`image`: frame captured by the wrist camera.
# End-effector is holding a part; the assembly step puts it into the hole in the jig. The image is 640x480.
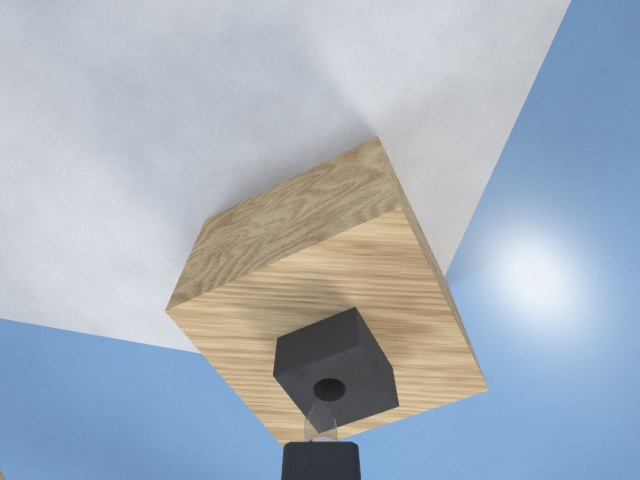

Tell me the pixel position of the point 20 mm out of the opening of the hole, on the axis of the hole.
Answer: [330, 443]

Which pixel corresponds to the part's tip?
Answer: [318, 403]

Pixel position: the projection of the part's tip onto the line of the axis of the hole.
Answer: [329, 405]

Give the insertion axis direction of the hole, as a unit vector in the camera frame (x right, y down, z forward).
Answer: [0.00, -0.51, 0.86]

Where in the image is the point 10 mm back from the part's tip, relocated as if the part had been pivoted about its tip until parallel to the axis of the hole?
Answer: [318, 430]

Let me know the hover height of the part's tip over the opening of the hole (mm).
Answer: 6.1 mm

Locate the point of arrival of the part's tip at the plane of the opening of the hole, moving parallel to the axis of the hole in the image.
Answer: [319, 388]

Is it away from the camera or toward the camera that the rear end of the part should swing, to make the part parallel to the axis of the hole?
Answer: Away

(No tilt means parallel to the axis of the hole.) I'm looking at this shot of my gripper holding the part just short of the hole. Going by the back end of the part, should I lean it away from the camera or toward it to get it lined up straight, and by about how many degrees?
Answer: Away from the camera, 8.8°

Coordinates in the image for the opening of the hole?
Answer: [329, 390]

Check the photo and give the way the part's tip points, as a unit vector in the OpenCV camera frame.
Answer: [-0.05, -0.37, 0.93]

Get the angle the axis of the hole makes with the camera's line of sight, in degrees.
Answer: 48.3°

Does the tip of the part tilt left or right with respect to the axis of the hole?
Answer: Left

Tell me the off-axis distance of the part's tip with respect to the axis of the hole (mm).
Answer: 3.5 mm

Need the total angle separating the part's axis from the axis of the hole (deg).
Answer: 9.2°
